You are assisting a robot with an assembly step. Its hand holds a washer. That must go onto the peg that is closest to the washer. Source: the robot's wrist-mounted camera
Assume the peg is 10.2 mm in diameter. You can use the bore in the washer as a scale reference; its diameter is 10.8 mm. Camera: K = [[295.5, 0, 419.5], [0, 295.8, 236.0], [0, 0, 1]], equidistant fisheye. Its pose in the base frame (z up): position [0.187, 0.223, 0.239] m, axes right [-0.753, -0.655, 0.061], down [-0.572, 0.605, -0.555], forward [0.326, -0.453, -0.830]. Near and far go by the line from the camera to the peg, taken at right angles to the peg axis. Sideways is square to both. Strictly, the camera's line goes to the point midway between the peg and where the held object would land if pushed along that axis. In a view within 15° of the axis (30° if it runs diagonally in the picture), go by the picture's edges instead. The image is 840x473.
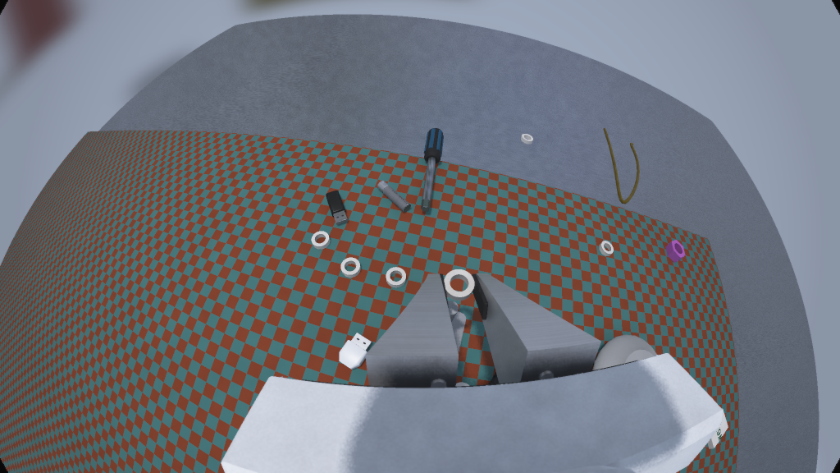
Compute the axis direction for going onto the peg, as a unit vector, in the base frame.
[0.00, 0.00, -1.00]

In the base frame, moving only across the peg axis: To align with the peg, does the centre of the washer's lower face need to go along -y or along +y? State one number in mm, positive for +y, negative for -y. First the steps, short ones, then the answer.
Move right ≈ 1.0 mm, along [-0.96, -0.28, 0.00]
Move to the far side ≈ -2.9 mm, along [0.28, -0.96, 0.00]
y: 1.0 × -0.28 + -2.9 × -0.96 = 2.5 mm
Answer: 2.5

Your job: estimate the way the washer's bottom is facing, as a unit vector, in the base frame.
[-0.05, -0.04, -1.00]

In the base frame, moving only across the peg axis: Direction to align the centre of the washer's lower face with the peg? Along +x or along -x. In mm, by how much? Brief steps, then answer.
Move right ≈ 1.0 mm, along [-0.96, -0.28, 0.00]
Move to the far side ≈ -2.9 mm, along [0.28, -0.96, 0.00]
x: 1.0 × -0.96 + -2.9 × 0.28 = -1.8 mm
Answer: 1.8 mm -x

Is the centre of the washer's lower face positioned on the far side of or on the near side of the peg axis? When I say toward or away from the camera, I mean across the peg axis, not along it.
far side

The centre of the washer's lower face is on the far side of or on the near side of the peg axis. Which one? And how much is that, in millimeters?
2.9 mm to the far side

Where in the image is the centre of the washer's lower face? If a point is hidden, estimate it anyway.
(458, 286)

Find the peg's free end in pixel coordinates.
(450, 307)

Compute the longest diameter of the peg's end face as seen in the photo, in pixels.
15

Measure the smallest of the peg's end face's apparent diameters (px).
14

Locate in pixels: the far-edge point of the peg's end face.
(453, 301)

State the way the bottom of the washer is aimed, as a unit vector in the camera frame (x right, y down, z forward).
[0.00, 0.56, 0.83]

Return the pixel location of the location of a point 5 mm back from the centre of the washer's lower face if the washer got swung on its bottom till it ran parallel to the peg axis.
(459, 283)

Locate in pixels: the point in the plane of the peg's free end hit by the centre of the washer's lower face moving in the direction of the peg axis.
(451, 303)
